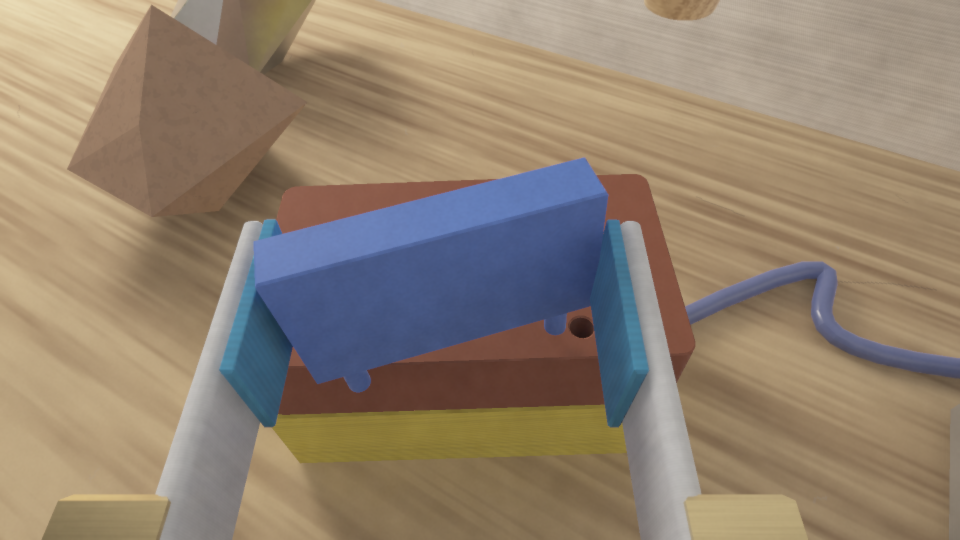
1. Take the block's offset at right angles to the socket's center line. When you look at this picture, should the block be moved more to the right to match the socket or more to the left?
right

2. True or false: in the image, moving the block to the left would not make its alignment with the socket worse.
False

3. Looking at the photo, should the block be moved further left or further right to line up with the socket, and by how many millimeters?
Further right, 7 mm

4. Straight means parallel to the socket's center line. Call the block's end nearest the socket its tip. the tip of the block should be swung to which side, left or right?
left

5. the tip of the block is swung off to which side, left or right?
right

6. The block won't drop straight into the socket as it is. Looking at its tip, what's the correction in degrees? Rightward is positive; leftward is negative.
-3°

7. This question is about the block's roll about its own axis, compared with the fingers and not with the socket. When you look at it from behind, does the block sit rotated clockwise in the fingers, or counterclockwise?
counterclockwise

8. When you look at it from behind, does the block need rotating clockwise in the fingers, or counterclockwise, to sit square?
clockwise

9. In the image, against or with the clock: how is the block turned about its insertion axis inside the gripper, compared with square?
against the clock

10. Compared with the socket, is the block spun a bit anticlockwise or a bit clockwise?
anticlockwise

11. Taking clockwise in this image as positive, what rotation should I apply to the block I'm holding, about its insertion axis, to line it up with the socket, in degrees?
+15°

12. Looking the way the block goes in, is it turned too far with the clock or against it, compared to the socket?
Against it

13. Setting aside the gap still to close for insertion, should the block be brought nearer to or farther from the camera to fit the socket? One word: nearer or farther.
farther

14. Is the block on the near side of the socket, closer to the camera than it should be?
Yes
